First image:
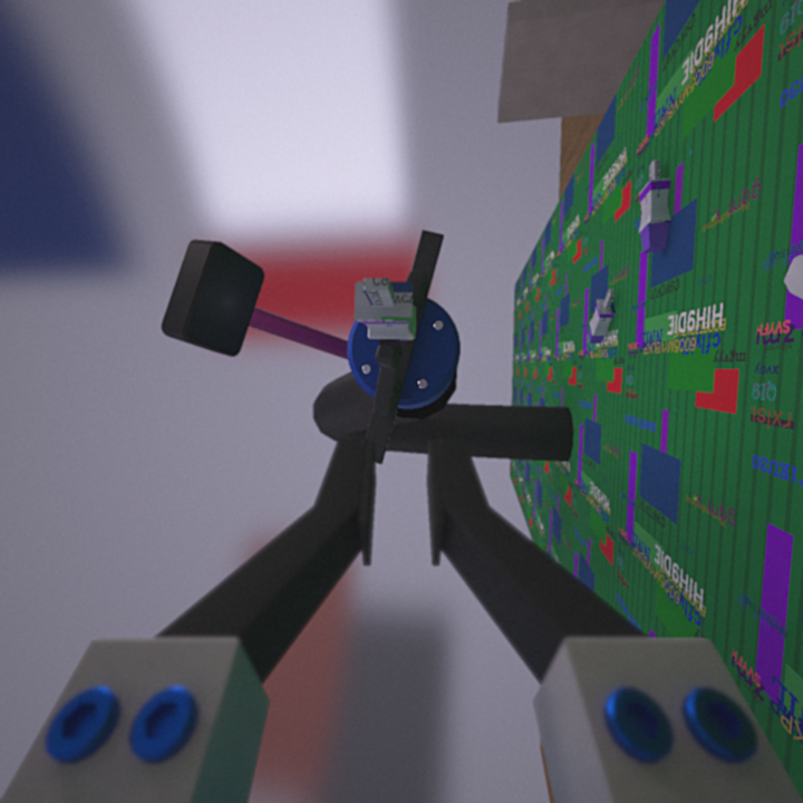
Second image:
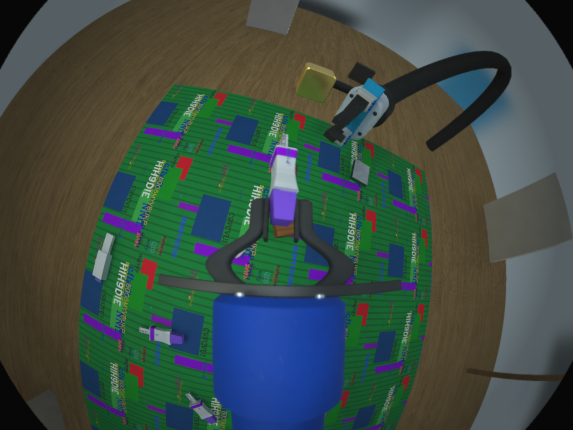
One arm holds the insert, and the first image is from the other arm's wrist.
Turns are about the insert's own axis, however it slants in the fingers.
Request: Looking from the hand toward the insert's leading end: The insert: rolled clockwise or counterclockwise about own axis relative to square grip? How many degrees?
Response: 14° clockwise
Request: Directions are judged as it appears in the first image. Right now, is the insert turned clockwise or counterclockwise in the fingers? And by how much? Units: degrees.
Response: 14° counterclockwise
